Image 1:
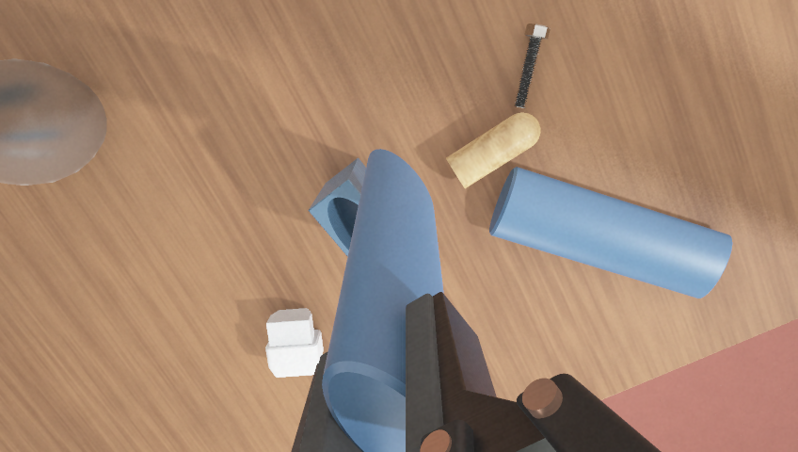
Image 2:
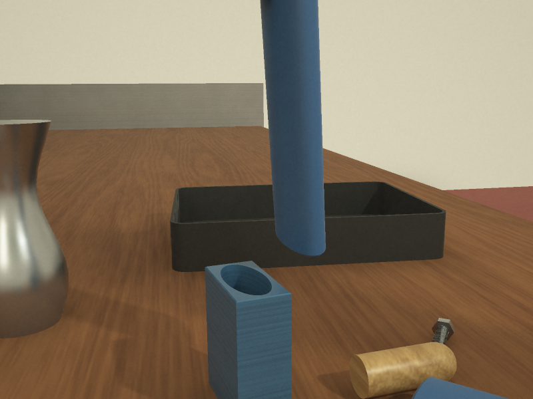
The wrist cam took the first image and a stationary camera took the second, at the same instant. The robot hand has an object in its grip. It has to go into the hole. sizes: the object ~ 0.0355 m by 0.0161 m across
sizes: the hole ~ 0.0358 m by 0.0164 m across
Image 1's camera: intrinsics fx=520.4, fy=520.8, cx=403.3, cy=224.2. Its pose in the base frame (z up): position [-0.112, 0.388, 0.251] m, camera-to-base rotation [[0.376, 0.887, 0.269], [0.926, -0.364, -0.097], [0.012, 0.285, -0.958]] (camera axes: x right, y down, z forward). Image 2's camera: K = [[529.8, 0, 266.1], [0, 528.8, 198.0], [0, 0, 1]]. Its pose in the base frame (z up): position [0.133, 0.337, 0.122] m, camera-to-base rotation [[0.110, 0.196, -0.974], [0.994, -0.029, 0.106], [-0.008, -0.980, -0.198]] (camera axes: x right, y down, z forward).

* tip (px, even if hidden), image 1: (401, 187)
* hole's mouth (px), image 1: (360, 233)
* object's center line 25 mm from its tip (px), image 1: (401, 215)
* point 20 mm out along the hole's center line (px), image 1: (356, 250)
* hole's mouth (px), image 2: (245, 278)
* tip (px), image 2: (299, 240)
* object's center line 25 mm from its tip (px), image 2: (296, 182)
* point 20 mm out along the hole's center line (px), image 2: (244, 227)
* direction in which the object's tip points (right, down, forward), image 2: [0.07, 0.94, 0.34]
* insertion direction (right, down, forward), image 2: [0.01, 0.98, 0.20]
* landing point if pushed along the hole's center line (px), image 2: (299, 264)
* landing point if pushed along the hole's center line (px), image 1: (401, 181)
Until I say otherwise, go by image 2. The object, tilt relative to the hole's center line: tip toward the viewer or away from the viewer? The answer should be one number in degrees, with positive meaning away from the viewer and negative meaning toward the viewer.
+8.5
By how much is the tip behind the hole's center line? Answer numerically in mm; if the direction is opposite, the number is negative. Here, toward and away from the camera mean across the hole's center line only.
+16.1
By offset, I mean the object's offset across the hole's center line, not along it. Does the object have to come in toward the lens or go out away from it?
in
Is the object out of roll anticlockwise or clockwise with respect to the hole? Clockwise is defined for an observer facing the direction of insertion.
clockwise
